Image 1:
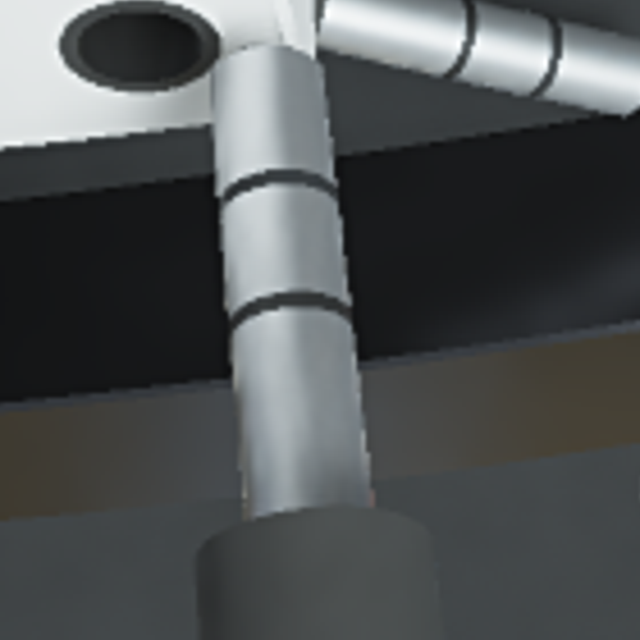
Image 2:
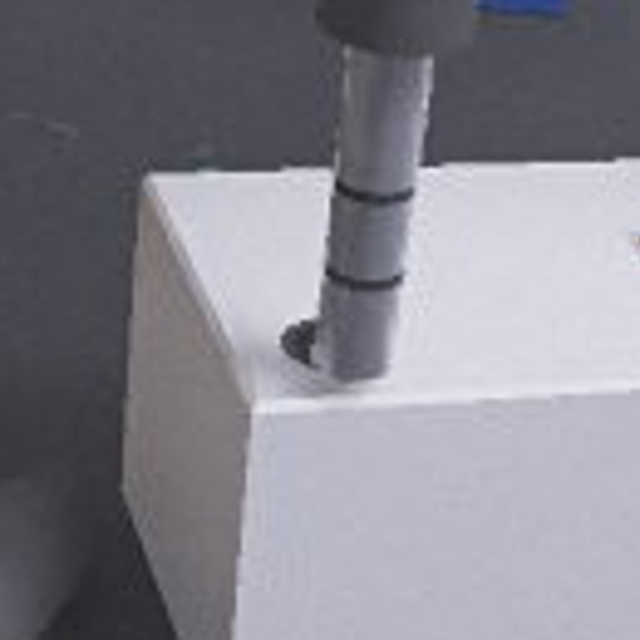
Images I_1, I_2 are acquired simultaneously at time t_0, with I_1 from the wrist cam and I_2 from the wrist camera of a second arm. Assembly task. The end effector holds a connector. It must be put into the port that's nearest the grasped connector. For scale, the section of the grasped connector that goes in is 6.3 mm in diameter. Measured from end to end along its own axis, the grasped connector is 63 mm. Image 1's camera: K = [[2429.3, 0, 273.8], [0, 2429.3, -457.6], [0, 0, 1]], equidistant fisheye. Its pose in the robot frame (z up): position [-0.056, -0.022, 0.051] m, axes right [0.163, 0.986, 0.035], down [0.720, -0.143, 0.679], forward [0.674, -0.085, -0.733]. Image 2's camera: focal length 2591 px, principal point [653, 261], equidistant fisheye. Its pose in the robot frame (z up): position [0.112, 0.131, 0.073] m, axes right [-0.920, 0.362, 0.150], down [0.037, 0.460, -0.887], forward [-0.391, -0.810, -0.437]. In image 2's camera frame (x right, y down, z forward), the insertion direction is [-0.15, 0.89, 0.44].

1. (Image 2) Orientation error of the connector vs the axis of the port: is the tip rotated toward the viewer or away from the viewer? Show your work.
If it were straight, the connector would be seen about 61° from end-on
It's seen about 58° from end-on
Its rear end leans 61 - 58 = 3° toward the viewer, so its tip points away from the viewer
Answer: Away
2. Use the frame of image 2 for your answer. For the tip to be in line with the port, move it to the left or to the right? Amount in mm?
Left, 1.4 mm
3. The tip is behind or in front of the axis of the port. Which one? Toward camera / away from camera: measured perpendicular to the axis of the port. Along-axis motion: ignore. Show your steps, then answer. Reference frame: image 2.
Image 2: tip at [351, 369], port at [336, 344]
Image 1: tip at [264, 64], port at [139, 46]
Let g be the gap along the axis, d the offset away from image 2's camera, and s the offset to the right in image 2
s ≈ 1.4 mm
In image 2 it looks -1.8 mm out along the axis: 0.88 g + 0.48 d = -1.8
In image 1 it looks 7.0 mm across the axis (right is positive): -0.99 d + 0.12 s = 7.0
Solving: g = 1.7 mm, d = -6.9 mm
Answer: In front
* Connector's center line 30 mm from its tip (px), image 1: [313, 555]
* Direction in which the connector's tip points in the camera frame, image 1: [-0.08, -0.68, 0.73]
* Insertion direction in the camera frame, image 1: [-0.04, -0.68, 0.73]
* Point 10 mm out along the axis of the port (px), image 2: [348, 235]
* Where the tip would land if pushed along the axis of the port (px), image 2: [349, 388]
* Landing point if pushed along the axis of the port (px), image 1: [263, 40]
